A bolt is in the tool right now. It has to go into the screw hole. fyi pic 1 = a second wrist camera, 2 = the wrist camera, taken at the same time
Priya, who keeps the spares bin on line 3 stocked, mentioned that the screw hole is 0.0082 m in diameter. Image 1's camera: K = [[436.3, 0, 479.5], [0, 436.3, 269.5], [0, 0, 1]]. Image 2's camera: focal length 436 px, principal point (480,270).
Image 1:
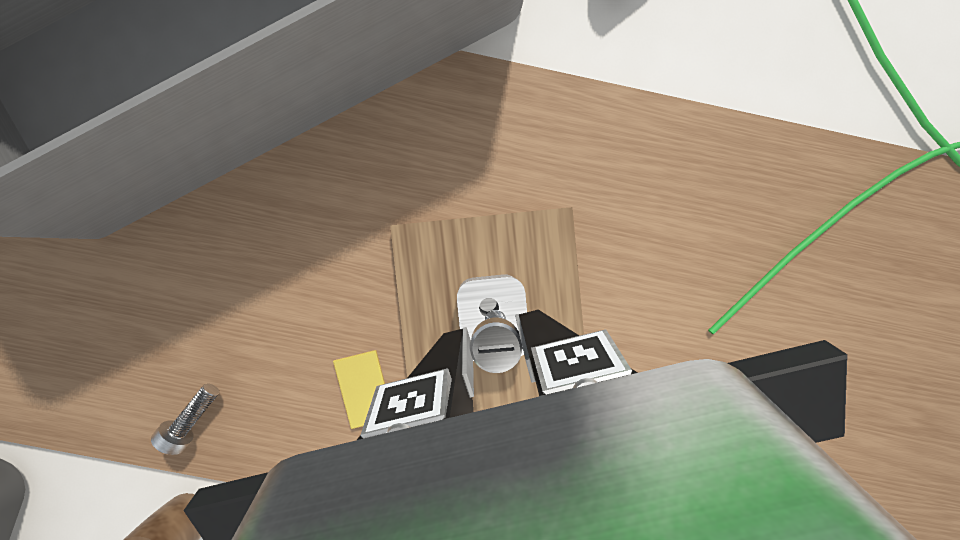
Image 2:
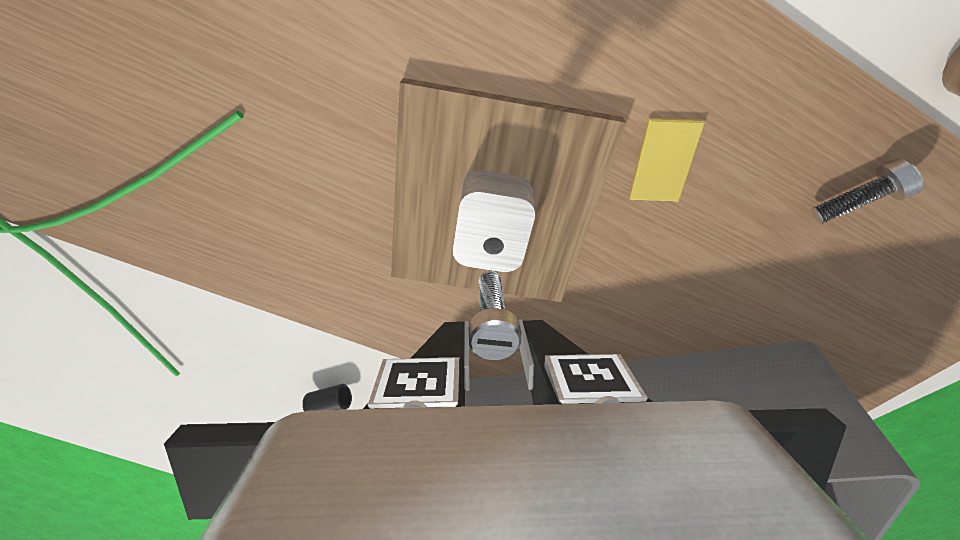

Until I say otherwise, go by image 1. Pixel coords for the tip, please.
(495,320)

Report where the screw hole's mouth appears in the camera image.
(489,307)

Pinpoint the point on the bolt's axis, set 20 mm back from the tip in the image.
(495,336)

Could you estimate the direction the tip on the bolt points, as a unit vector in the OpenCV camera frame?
[0.03, -0.14, 0.99]

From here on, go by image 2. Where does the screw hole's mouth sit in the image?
(493,246)

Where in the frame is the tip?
(489,279)

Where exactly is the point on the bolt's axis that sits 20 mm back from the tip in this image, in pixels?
(492,315)

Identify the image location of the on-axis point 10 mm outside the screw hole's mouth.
(493,261)

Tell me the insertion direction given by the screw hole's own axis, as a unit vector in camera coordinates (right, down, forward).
[0.04, -0.60, 0.80]

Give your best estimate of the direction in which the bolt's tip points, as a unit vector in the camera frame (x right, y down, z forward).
[-0.03, -0.54, 0.84]

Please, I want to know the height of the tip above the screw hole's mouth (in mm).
23.4 mm

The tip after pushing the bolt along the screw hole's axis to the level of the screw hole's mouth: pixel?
(491,242)

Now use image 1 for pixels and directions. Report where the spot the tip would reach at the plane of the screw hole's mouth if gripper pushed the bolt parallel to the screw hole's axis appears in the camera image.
(492,310)

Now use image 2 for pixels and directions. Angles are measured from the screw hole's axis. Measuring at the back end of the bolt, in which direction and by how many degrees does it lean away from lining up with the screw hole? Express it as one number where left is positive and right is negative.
-4.0°

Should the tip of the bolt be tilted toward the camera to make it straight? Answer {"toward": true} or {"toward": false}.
{"toward": true}

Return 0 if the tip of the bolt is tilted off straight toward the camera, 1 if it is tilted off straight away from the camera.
1

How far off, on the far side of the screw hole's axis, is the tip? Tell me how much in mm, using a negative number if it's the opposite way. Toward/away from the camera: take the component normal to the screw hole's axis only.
-1.6

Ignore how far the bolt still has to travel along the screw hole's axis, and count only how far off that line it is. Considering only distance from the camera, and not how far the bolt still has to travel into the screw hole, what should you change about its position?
Move it farther from the camera

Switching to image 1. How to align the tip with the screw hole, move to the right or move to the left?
Left

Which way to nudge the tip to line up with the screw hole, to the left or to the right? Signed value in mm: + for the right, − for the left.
-1.3
